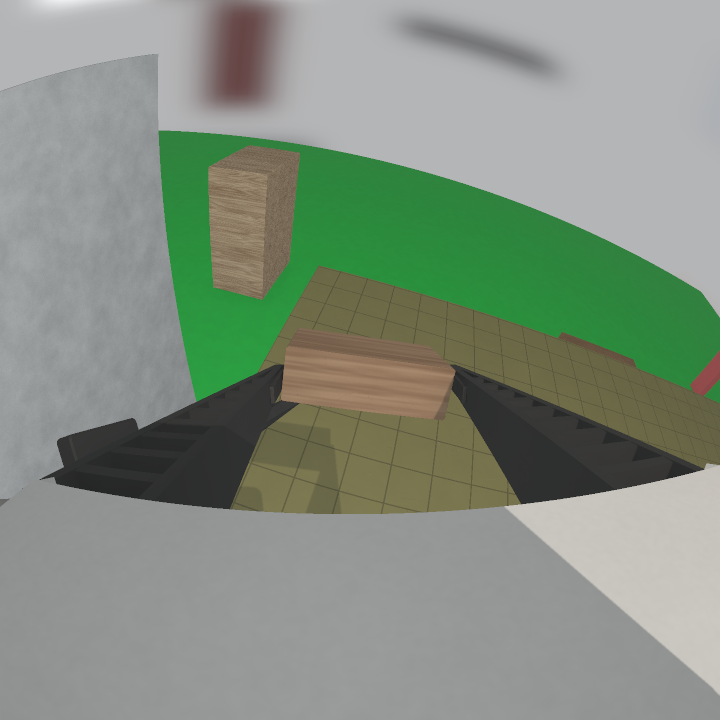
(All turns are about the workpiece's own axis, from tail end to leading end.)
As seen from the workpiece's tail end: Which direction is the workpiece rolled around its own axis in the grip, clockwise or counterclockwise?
clockwise

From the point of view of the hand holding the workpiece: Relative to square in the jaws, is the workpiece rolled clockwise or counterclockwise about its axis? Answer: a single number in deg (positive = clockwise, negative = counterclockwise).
+8

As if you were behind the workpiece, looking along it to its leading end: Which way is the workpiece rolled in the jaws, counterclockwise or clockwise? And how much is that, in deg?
clockwise, 8°
